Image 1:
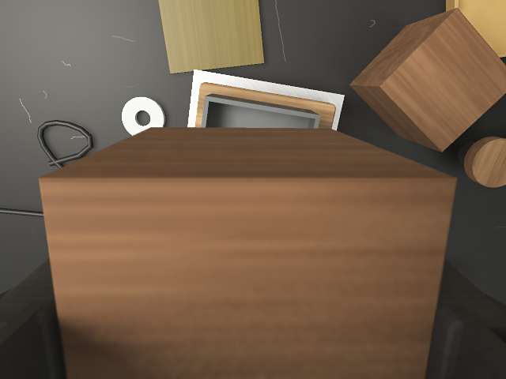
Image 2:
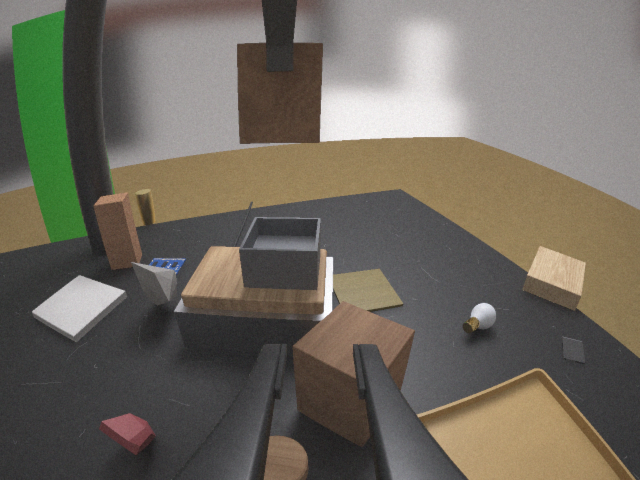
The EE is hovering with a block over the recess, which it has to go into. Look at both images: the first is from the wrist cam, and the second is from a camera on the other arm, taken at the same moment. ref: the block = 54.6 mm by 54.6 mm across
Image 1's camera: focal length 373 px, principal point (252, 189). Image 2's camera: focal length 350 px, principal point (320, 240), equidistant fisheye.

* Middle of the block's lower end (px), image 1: (241, 212)
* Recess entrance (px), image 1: (253, 162)
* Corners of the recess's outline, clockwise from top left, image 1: (208, 101), (315, 118), (294, 218), (195, 203)
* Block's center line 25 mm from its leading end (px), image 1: (243, 242)
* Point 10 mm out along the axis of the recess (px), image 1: (253, 166)
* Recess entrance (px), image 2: (282, 232)
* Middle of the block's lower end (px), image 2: (279, 134)
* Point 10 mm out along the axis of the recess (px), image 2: (282, 221)
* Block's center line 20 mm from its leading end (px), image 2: (279, 108)
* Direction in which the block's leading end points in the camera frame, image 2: [-0.03, 0.86, 0.51]
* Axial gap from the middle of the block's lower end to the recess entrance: 80.2 mm
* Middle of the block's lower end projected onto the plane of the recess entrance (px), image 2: (283, 229)
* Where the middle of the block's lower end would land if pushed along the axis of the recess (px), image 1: (245, 160)
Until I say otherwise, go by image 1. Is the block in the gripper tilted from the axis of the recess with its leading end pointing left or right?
Left
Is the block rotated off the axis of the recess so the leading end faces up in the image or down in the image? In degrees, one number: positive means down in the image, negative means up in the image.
1.5
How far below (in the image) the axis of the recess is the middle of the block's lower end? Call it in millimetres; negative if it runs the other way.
-0.8
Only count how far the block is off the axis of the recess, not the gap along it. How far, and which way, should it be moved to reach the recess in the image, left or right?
4.5 mm right
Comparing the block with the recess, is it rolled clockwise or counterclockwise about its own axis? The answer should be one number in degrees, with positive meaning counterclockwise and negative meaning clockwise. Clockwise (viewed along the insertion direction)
8.5
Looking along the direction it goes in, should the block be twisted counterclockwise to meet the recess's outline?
No.
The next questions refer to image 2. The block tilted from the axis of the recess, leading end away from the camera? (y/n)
Yes
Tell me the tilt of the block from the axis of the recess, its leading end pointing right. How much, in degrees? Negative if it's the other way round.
-1.5
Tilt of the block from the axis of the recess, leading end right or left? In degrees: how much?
1.5 degrees left
